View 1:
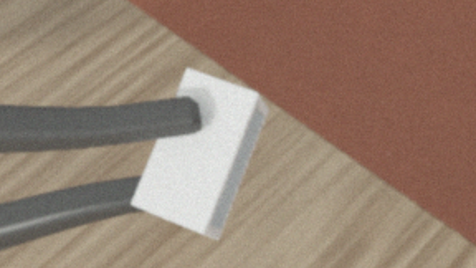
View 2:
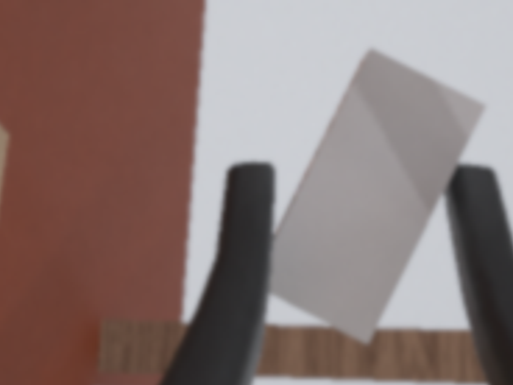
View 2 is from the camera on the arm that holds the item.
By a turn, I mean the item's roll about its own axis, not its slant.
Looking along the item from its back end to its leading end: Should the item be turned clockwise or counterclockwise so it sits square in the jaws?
counterclockwise

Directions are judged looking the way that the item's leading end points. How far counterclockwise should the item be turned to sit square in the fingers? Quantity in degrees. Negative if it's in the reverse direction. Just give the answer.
+26

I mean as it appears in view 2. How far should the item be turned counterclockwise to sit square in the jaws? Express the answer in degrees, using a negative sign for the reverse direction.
+26

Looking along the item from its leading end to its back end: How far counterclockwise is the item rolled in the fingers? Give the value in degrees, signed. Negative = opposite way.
+26
